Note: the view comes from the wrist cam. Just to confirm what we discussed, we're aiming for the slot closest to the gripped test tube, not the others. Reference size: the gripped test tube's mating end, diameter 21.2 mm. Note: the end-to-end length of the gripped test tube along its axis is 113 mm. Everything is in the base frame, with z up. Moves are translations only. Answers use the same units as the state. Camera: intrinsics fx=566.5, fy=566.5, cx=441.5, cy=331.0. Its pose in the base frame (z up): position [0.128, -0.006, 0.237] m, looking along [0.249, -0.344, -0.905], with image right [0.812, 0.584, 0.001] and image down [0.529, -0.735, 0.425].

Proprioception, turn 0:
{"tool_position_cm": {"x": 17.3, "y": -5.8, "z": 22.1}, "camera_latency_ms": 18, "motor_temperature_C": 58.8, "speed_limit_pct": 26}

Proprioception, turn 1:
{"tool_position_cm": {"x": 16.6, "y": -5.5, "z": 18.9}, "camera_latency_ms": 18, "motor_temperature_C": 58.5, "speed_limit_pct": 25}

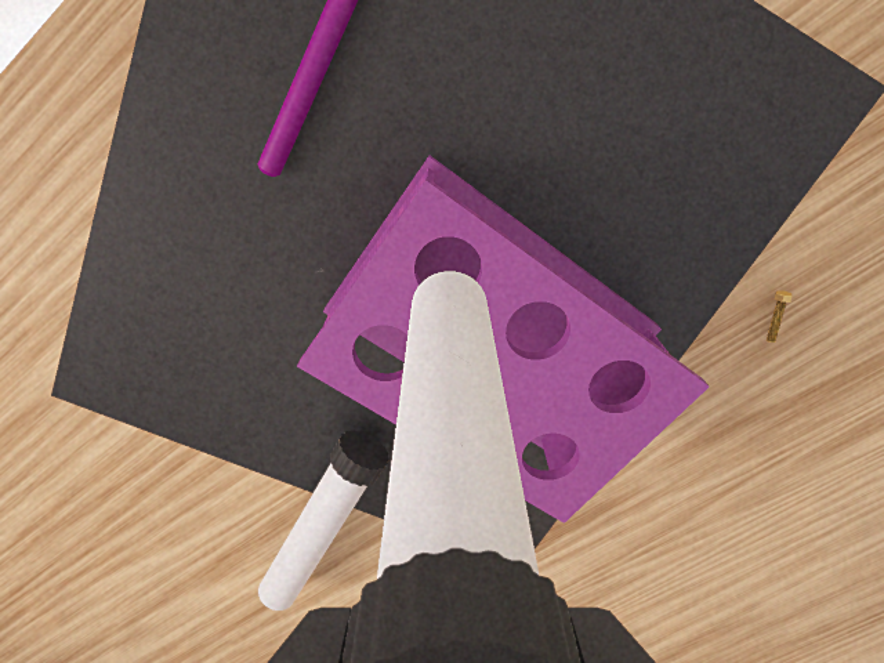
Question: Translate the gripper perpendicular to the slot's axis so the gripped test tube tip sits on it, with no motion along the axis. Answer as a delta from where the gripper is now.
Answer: {"x": 0.0, "y": 0.0, "z": 0.0}
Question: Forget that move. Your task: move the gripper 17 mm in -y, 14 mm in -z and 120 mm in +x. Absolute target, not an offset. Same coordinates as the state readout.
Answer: {"x": 28.6, "y": -7.2, "z": 17.5}
